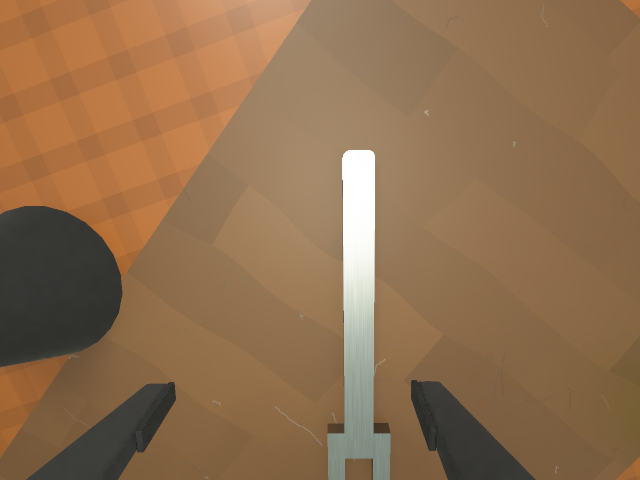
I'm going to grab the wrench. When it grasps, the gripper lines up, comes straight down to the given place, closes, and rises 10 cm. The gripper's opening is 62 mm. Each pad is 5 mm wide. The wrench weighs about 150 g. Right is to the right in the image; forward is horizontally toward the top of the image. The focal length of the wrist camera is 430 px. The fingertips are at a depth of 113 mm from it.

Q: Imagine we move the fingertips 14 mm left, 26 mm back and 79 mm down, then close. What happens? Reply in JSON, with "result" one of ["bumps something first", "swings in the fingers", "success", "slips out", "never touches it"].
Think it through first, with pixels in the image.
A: Open fingertips: [209, 347] and [345, 346]
Their height above the table: 5 mm
Way in: a finger hits the wrench at [345, 344].
Answer: {"result": "bumps something first"}
